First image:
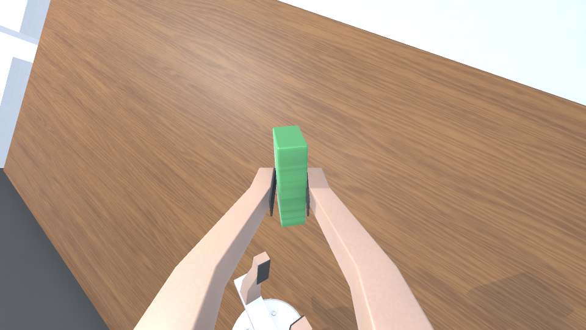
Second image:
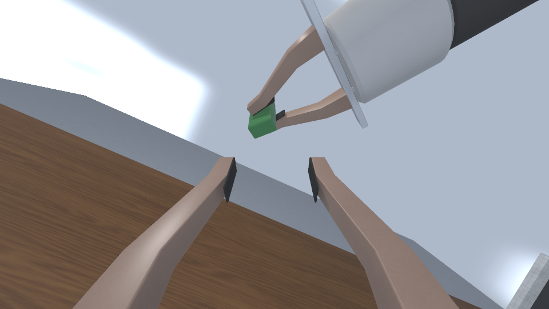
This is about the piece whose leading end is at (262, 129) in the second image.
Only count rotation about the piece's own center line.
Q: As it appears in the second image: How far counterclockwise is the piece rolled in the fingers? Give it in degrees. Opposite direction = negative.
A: -10
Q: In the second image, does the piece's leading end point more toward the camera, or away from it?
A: Toward
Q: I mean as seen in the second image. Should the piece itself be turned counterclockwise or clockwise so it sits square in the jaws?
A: Counterclockwise
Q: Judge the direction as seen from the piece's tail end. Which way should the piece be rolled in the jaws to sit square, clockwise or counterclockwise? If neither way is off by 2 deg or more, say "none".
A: Clockwise
